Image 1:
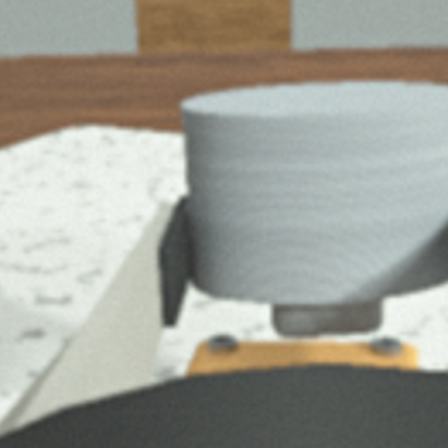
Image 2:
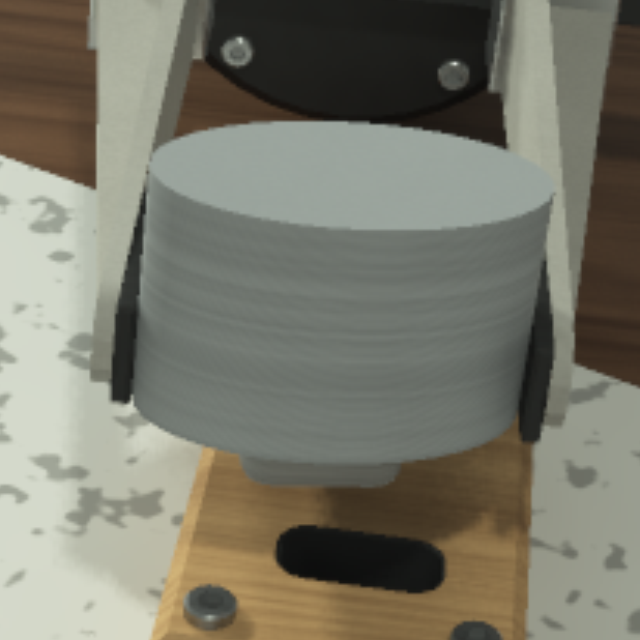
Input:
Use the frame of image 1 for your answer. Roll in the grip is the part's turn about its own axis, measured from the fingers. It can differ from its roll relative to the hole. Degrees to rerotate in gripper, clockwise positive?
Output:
+8°
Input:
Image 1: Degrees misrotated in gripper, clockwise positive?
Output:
-8°
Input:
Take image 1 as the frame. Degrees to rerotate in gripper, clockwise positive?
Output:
+8°
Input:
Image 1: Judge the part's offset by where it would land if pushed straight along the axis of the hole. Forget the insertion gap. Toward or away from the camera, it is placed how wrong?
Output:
Too much toward the camera
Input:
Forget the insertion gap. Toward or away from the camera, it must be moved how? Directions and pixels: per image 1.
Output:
Away from the camera
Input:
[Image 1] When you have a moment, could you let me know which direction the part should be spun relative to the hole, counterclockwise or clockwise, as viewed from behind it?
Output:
Clockwise
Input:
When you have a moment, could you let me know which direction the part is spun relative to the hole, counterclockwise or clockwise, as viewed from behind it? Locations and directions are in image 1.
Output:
Counterclockwise
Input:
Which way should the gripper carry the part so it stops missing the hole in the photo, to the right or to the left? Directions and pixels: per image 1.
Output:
It should carry it to the left.
